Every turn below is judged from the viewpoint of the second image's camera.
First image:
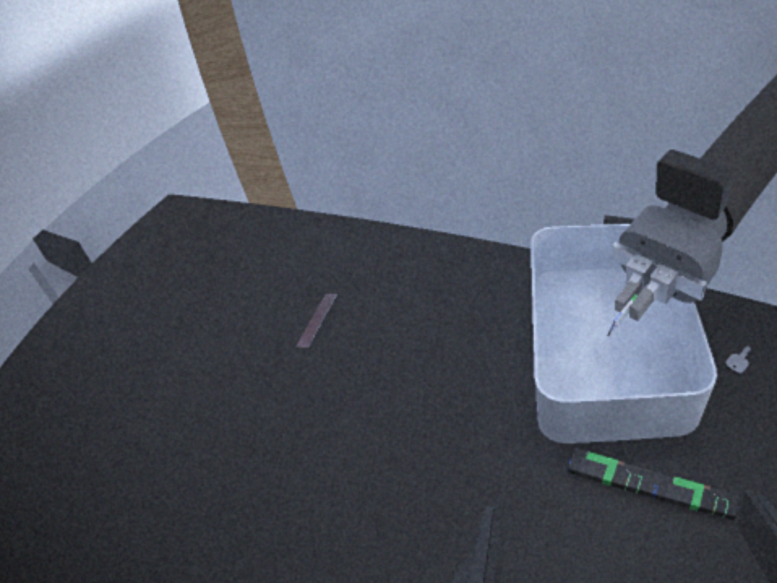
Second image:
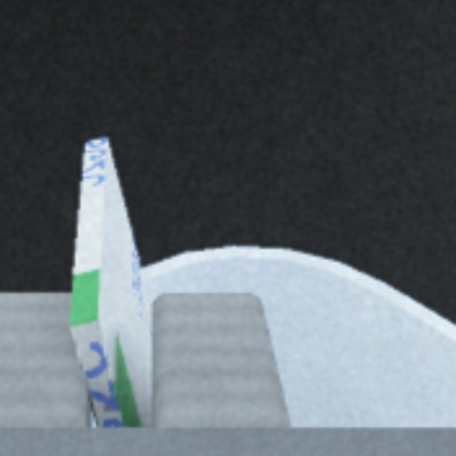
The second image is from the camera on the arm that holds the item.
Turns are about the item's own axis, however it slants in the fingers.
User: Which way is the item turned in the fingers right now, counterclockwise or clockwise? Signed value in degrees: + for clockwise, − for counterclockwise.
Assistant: -14

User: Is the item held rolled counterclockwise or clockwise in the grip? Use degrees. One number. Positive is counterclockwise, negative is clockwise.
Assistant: 14
